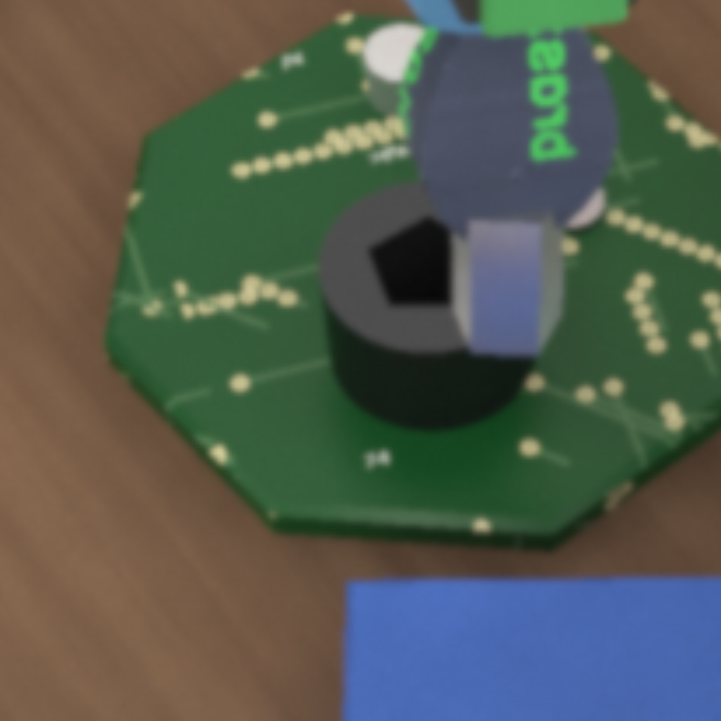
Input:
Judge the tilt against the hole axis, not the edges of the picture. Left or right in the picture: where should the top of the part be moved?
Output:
Left
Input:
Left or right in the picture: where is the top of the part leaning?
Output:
Right
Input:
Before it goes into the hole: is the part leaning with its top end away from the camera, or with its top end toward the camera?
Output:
away
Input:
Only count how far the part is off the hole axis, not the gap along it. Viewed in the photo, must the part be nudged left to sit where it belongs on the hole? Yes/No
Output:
Yes
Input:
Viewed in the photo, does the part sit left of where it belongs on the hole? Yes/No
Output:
No
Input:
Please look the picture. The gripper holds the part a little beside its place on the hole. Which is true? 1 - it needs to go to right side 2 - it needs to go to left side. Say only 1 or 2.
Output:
2
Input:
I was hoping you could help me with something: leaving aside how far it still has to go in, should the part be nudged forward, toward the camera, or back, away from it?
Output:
back
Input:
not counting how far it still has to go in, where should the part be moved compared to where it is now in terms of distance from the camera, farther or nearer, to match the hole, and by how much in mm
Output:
farther, 11.1 mm
